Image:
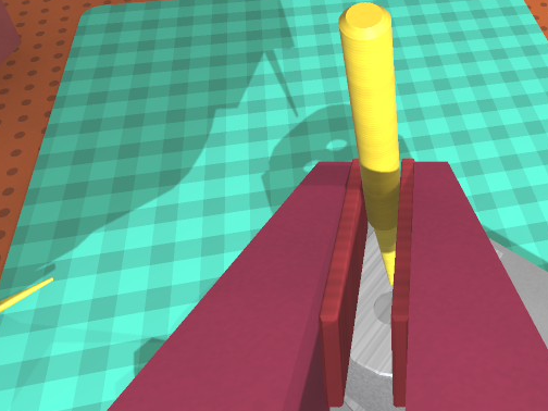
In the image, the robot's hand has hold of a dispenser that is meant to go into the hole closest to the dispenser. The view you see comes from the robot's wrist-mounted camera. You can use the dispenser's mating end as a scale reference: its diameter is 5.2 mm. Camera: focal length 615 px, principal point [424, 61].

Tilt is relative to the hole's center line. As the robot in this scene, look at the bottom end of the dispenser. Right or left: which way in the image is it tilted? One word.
right
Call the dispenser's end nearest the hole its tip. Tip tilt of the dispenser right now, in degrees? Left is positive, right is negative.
-3.2°
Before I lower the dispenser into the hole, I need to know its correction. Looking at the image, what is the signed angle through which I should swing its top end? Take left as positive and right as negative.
-3.2°
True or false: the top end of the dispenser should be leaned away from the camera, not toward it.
True
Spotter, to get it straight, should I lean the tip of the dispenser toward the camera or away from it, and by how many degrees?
Toward the camera, 7.7°
